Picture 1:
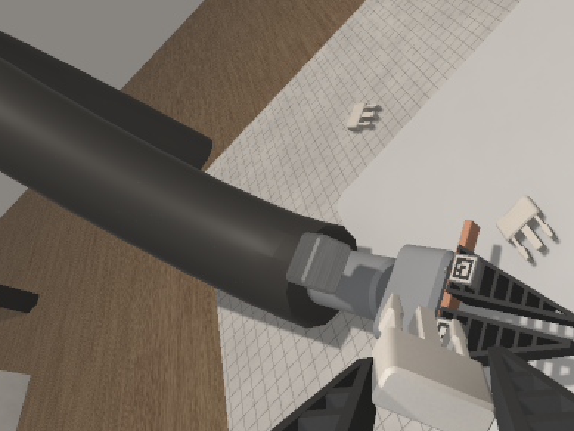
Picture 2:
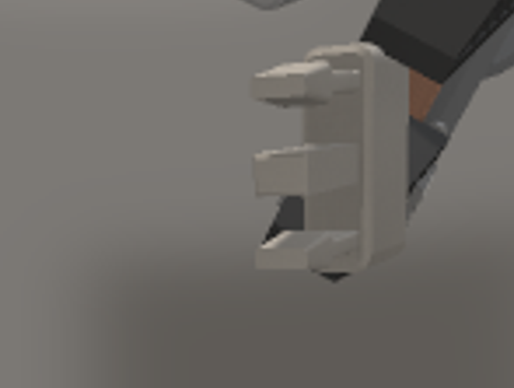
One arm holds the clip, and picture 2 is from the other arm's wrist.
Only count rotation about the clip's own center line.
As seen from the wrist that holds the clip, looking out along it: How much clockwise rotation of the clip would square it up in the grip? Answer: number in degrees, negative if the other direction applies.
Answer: -32

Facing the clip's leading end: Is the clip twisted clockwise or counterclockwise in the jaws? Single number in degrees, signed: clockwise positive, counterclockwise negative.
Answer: -32

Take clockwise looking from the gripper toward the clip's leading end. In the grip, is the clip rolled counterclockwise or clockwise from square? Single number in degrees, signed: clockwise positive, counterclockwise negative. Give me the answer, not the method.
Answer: 32

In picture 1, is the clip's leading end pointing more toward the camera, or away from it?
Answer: away
